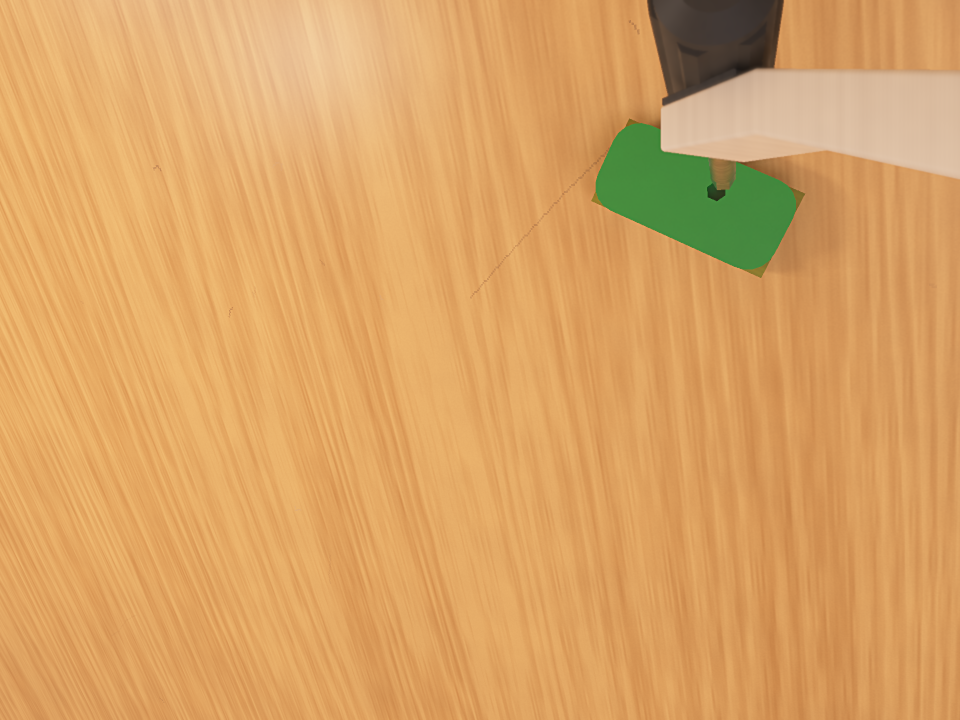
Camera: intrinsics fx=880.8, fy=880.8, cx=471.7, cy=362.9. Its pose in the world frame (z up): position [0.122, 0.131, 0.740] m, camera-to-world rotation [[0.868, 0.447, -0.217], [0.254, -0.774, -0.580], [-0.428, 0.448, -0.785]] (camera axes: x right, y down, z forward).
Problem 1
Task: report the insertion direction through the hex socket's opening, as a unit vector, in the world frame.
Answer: [0.00, -0.38, -0.93]
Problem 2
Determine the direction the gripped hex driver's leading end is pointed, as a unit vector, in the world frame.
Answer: [0.04, -0.49, -0.87]
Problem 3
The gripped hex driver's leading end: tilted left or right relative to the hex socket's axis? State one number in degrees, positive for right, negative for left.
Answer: -1
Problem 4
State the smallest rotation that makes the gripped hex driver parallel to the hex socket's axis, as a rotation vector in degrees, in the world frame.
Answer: [7, 2, -1]
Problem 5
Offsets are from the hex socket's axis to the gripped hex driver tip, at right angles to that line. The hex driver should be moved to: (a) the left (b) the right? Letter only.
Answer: a
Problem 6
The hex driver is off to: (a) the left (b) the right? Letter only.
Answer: b
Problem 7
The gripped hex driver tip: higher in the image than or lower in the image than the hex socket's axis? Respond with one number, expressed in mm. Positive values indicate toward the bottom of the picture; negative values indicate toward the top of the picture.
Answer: +0.3
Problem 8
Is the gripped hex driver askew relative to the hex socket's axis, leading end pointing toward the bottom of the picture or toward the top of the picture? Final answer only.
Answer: down
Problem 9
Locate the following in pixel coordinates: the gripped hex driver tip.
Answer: (723, 179)
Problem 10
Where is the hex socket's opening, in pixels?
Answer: (716, 191)
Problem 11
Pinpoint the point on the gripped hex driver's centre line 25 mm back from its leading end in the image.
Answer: (722, 157)
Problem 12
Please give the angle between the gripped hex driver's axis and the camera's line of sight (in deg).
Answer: 11°
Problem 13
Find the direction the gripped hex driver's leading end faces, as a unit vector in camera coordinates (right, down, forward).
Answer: [0.28, 0.00, 0.96]
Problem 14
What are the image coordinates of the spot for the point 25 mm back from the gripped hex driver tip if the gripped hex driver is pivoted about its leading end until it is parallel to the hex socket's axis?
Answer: (719, 171)
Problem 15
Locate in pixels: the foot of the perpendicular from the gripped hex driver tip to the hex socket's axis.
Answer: (708, 178)
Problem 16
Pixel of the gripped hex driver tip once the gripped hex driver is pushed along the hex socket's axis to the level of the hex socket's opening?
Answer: (728, 191)
